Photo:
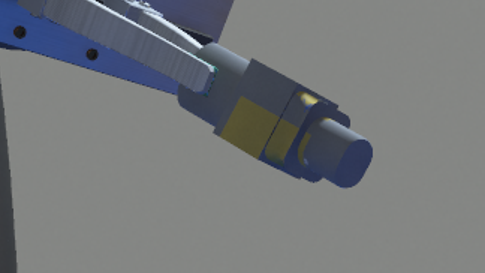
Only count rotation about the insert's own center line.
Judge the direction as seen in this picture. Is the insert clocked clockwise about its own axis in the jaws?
Yes
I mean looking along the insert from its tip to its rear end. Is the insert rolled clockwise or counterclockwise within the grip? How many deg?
Clockwise, 8.2 degrees
